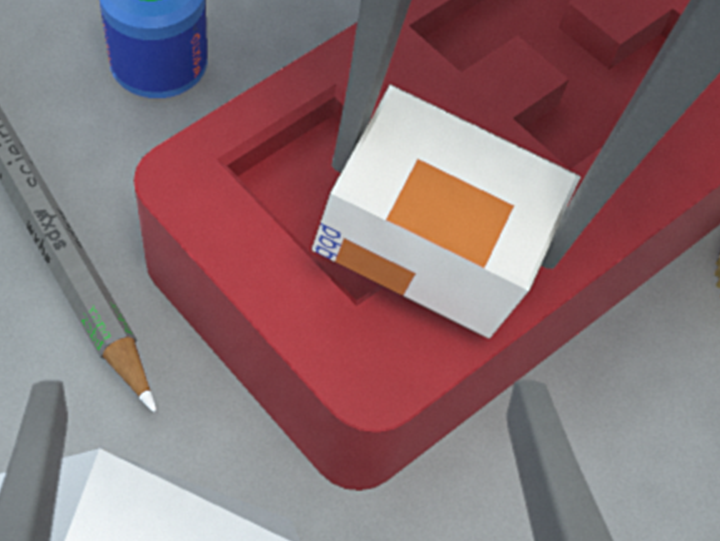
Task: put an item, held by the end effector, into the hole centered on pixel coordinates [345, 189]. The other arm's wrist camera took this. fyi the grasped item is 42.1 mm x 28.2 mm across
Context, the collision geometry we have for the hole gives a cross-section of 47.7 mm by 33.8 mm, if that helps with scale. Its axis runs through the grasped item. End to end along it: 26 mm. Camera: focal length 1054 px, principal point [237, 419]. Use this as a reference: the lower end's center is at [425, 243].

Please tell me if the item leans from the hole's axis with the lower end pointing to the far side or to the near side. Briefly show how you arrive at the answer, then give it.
Lower end at [425, 243]
20 mm back along its center line: [450, 197]
If it were straight, that would be at [441, 187]
The difference has a component of 7.0 px to the near side
At about 4.07 px/mm, that's 7.0 / 4.07 = 1.7 mm
Its tail end leans asin(1.7 / 20) = 5° that way, so its lower end points to the far side
=> Far side
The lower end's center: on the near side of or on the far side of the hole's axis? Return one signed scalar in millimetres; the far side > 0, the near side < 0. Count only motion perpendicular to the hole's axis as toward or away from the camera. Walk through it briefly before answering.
Lower end at [425, 243], hole at [345, 189]
Gap along the axis ≈ 9.3 mm
Pushed straight in, it lands at [418, 267]
Its miss has a component of 62.8 px to the near side
Scale that way ≈ 3.62 px/mm
Offset = 62.8 / 3.62 = 17.3 mm
=> -17.3
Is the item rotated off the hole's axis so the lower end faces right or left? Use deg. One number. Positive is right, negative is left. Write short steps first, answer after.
Lower end at [425, 243]
20 mm back along its center line: [450, 197]
If it were straight, that would be at [441, 187]
The difference has a component of 11.2 px right
At about 5.03 px/mm, that's 11.2 / 5.03 = 2.2 mm
Its tail end leans asin(2.2 / 20) = 6° that way, so its lower end points left
=> -6
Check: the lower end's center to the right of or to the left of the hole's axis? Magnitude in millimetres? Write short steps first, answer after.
Lower end at [425, 243], hole at [345, 189]
Gap along the axis ≈ 9.3 mm
Pushed straight in, it lands at [418, 267]
Its miss has a component of 87.4 px right
Scale that way ≈ 4.36 px/mm
Offset = 87.4 / 4.36 = 20.0 mm
=> 20.0 mm right
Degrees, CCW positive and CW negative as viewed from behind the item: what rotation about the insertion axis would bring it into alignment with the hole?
-25°
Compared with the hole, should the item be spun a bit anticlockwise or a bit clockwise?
clockwise
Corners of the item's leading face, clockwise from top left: [367, 157], [530, 237], [485, 334], [317, 250]
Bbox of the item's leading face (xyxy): [317, 157, 530, 334]
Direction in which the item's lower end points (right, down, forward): [-0.09, 0.31, 0.95]
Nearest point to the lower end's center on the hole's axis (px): [349, 164]
